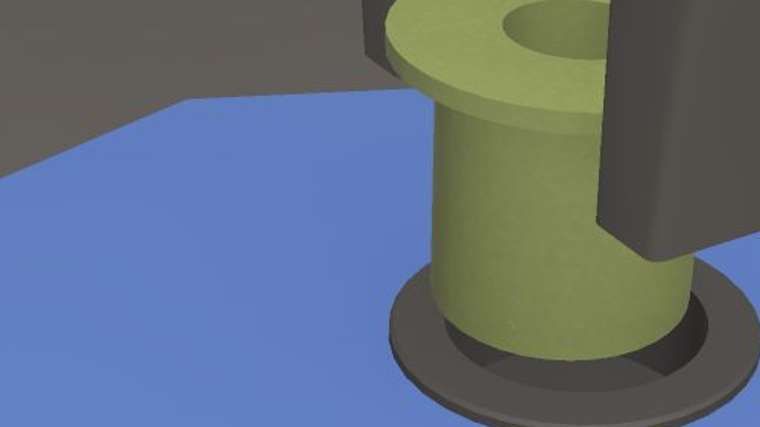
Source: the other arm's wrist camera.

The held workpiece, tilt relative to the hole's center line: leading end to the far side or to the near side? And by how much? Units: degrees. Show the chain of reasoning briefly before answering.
If it were straight, the held workpiece would be seen about 59° from end-on
It's seen about 57° from end-on
Its top leans 59 - 57 = 2° to the near side, so its leading end points to the far side
Answer: 2° to the far side
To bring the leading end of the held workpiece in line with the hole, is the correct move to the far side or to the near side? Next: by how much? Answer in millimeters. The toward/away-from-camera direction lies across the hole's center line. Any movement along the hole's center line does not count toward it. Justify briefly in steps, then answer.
Leading end at (560, 283), hole at (576, 315)
Gap along the axis ≈ 2.5 mm
Pushed straight in, it lands at (559, 305)
Its miss has a component of 9.8 px to the far side
Scale that way ≈ 5.37 px/mm
Offset = 9.8 / 5.37 = 1.8 mm
Answer: 1.8 mm to the near side
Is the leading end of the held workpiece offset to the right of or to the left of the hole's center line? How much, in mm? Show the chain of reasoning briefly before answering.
Leading end at (560, 283), hole at (576, 315)
Gap along the axis ≈ 2.5 mm
Pushed straight in, it lands at (559, 305)
Its miss has a component of 17.5 px left
Scale that way ≈ 10.12 px/mm
Offset = 17.5 / 10.12 = 1.7 mm
Answer: 1.7 mm left
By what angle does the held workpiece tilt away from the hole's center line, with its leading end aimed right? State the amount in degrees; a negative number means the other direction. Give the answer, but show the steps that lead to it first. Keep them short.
Leading end at (560, 283)
20 mm back along its center line: (573, 101)
If it were straight, that would be at (569, 98)
The difference has a component of 4.4 px right
At about 10.8 px/mm, that's 4.4 / 10.8 = 0.4 mm
Its top leans asin(0.4 / 20) = 1° that way, so its leading end points left
Answer: -1
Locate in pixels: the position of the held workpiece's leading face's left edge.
(431, 275)
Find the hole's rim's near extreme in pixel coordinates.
(573, 392)
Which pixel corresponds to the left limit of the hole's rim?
(444, 309)
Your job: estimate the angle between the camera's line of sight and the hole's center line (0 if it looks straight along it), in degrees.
58
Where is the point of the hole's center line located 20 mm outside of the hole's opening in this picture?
(586, 131)
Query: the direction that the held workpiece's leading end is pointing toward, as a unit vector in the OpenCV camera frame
[-0.08, 0.89, 0.46]
